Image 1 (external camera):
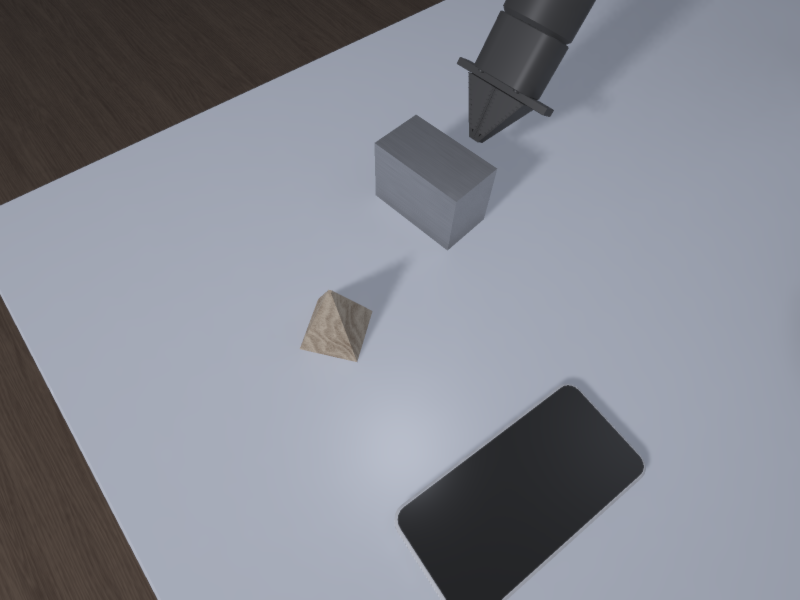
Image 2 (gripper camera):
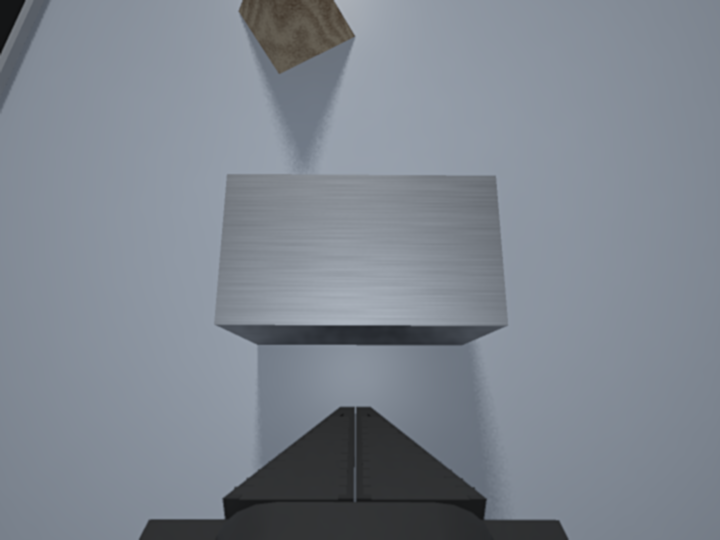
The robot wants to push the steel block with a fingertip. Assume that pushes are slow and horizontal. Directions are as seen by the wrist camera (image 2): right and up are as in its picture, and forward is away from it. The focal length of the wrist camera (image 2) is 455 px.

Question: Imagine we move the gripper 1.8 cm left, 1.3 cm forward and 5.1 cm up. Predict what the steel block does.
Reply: It slides, and turns clockwise by about 30° (seen from above).

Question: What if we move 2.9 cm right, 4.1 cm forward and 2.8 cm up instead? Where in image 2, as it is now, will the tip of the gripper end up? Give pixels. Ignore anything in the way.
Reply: (430, 314)

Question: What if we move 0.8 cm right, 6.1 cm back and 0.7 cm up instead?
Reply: (401, 497)

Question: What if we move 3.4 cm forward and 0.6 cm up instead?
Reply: (356, 374)

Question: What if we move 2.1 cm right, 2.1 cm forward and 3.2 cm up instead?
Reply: (415, 308)
